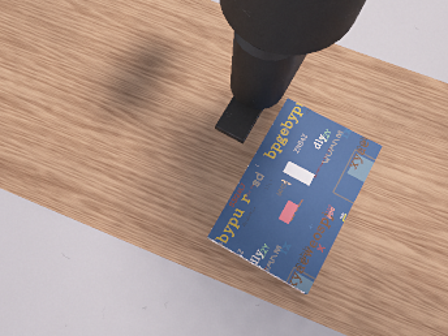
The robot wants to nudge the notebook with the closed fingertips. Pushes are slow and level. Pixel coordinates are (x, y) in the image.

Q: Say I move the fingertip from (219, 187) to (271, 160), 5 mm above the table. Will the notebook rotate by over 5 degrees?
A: Yes
